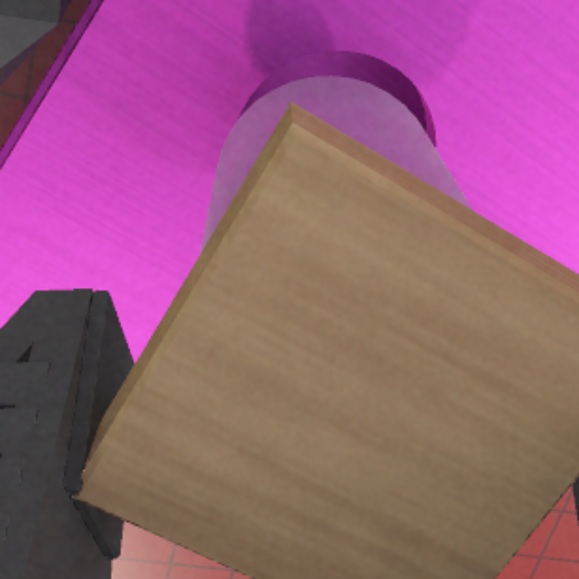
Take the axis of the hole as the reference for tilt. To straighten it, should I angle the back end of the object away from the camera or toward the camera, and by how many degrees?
Away from the camera, 7 degrees
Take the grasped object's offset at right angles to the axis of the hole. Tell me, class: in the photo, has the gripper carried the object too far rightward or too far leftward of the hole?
It has carried it too far leftward.
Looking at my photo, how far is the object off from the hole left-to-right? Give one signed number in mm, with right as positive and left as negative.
-2 mm
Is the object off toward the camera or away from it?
toward
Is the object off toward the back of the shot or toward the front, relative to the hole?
Toward the front
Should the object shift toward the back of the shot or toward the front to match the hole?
Toward the back
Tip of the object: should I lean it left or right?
Left.
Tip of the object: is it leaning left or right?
Right.
